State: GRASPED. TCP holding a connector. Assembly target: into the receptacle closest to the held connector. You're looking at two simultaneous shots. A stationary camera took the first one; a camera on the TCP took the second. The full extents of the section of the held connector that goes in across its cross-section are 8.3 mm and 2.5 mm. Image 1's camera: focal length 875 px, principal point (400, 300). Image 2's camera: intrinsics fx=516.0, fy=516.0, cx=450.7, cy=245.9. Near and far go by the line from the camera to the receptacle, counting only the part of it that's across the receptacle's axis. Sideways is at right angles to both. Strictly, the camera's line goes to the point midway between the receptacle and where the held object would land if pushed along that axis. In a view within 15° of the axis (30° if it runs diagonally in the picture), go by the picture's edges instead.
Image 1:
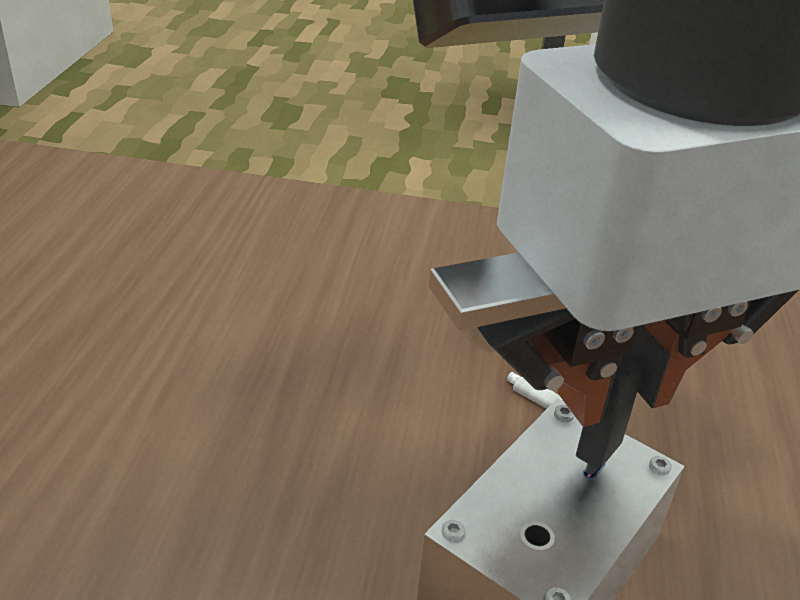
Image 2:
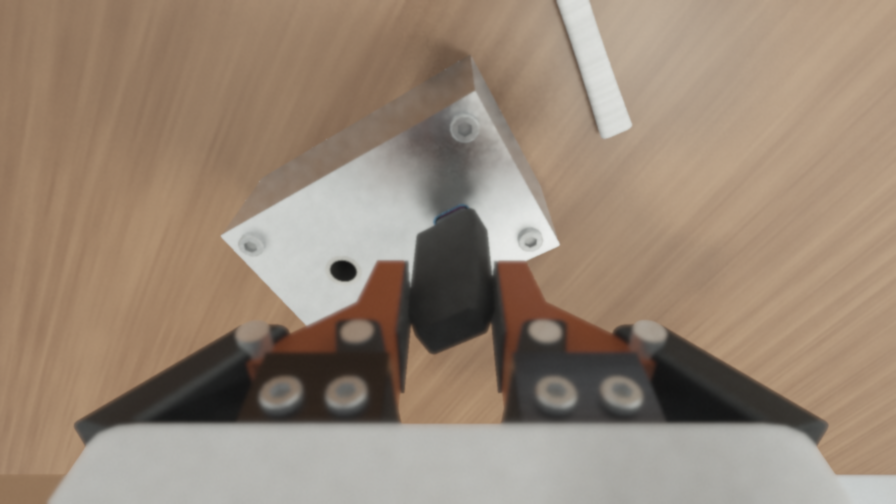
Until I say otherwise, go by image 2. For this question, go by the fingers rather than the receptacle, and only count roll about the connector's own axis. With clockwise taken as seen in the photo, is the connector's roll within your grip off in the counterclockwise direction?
Yes

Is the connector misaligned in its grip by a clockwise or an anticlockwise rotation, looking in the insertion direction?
Anticlockwise
